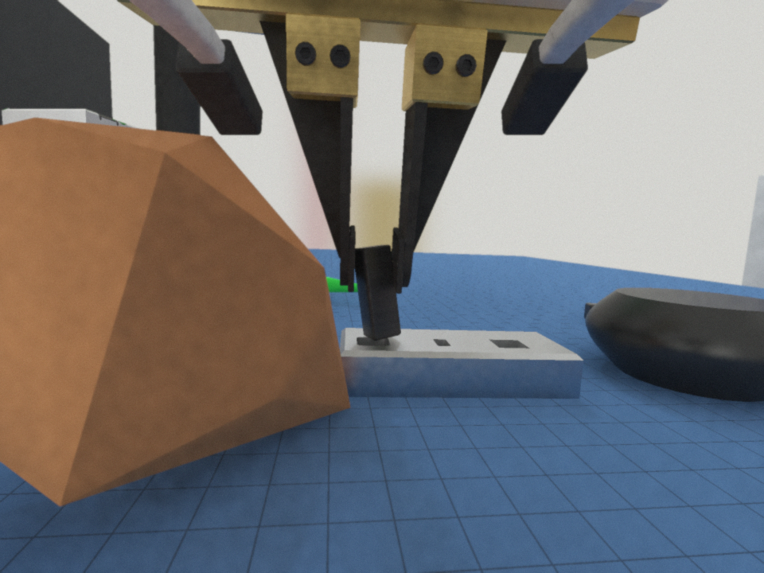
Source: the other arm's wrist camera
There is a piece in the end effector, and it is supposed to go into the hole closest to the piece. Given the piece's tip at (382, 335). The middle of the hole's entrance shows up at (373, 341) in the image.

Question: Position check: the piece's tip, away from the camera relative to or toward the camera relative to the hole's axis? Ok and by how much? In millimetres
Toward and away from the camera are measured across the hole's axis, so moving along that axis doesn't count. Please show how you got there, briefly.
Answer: Lower end at (382, 335), hole at (373, 341)
Gap along the axis ≈ 1.0 mm
Pushed straight in, it lands at (382, 338)
Its miss has a component of 3.1 px away from the camera
Scale that way ≈ 0.83 px/mm
Offset = 3.1 / 0.83 = 3.7 mm
So: away, 3.7 mm
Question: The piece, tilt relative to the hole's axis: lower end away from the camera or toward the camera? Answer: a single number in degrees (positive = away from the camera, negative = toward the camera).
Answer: 0
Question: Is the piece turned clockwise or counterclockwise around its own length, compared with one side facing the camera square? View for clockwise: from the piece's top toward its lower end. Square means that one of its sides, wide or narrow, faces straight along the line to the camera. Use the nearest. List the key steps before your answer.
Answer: Across its lower end, its midline runs from (369, 338) to (394, 332)
Square to the camera, that would run from (368, 337) to (396, 333)
So it's rolled about 22° counterclockwise
So: counterclockwise
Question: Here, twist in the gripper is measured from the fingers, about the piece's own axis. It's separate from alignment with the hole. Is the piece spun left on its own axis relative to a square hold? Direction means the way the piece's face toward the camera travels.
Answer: no
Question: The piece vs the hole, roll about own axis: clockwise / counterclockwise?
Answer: counterclockwise
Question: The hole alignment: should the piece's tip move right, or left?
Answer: left
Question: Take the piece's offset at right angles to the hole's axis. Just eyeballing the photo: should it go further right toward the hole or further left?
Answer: It should go further left.
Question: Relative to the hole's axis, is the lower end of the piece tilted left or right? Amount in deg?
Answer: right, 9 deg
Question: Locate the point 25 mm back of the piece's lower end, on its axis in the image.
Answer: (372, 256)
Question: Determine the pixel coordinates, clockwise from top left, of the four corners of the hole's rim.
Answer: (356, 336), (387, 337), (390, 346), (356, 345)
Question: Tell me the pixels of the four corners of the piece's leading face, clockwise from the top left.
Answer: (364, 335), (389, 330), (400, 334), (374, 340)
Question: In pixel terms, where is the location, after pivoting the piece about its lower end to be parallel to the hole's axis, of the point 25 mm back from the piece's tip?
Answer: (385, 256)
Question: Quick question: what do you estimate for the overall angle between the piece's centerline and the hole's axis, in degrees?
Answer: 9 deg
